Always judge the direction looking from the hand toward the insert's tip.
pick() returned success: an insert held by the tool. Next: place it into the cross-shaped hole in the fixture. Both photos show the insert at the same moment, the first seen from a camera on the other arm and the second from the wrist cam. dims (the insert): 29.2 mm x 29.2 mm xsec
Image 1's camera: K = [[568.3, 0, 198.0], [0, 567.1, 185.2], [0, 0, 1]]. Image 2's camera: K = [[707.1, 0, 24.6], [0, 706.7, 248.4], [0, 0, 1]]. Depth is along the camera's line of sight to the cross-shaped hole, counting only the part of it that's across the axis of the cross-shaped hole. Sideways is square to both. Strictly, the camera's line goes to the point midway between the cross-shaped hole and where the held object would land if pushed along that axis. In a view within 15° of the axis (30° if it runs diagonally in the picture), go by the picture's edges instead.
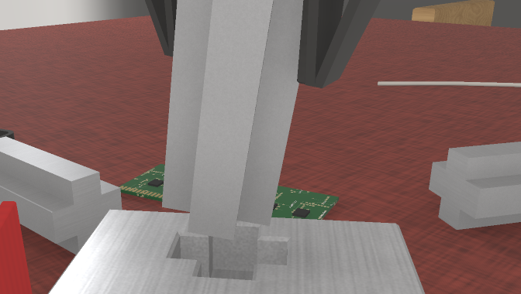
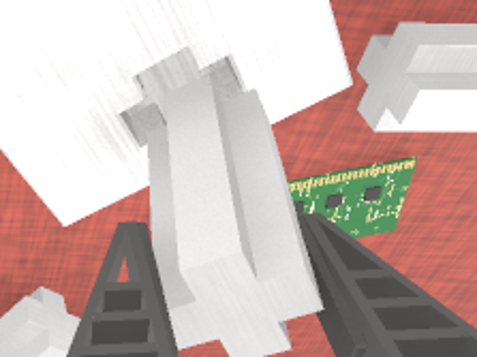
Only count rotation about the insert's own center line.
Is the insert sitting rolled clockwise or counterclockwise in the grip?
counterclockwise
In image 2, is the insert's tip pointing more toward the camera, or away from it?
away
